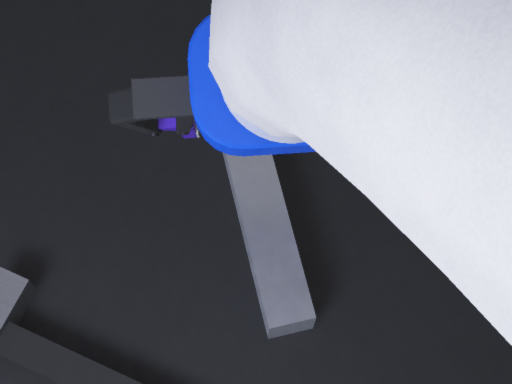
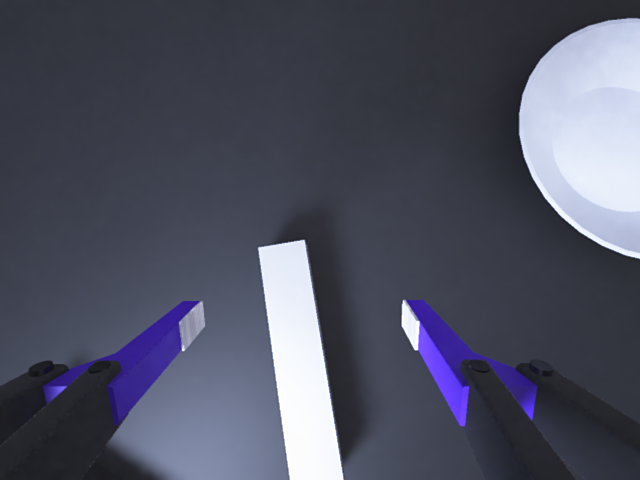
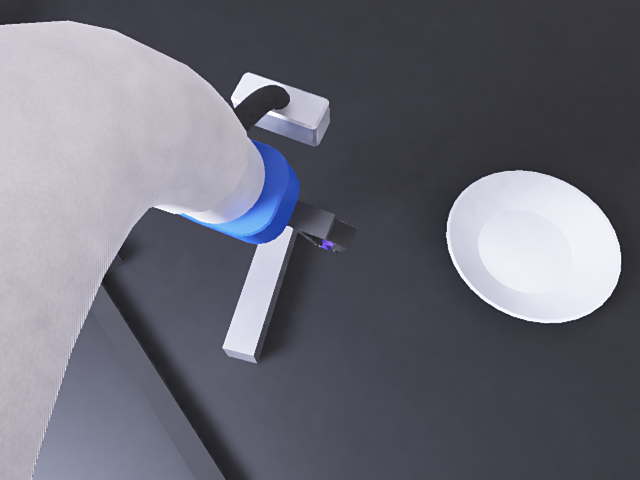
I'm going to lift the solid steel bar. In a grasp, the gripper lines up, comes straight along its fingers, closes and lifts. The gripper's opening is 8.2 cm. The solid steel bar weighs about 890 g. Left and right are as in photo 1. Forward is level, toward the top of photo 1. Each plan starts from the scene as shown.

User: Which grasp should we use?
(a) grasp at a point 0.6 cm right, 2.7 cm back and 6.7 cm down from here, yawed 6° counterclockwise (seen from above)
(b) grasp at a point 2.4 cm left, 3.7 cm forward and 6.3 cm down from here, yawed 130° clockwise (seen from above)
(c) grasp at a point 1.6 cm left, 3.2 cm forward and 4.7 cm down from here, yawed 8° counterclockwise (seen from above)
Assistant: (a)

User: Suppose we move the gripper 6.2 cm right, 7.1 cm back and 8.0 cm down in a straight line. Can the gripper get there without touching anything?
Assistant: No

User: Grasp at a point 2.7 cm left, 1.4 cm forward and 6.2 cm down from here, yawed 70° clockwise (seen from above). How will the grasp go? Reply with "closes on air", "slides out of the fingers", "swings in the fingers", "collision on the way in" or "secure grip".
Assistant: collision on the way in
